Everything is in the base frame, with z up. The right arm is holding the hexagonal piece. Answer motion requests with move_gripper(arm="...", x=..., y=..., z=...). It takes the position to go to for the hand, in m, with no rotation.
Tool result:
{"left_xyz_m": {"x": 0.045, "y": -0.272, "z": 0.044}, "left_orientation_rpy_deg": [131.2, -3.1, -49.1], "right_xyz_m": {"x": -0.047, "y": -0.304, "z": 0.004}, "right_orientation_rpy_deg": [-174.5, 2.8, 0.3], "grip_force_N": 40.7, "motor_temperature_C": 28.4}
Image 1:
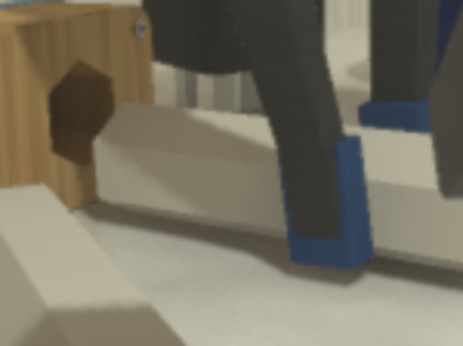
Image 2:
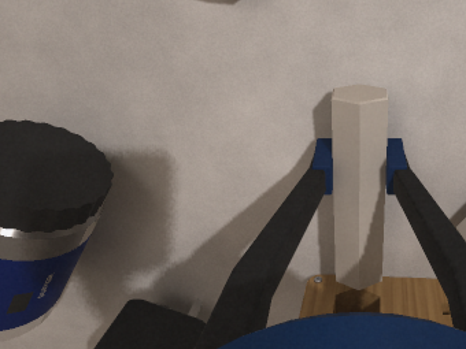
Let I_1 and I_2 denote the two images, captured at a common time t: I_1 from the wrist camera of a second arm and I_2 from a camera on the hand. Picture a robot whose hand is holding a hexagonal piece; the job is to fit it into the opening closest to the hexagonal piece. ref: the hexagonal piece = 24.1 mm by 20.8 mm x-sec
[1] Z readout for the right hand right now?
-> 0.004 m
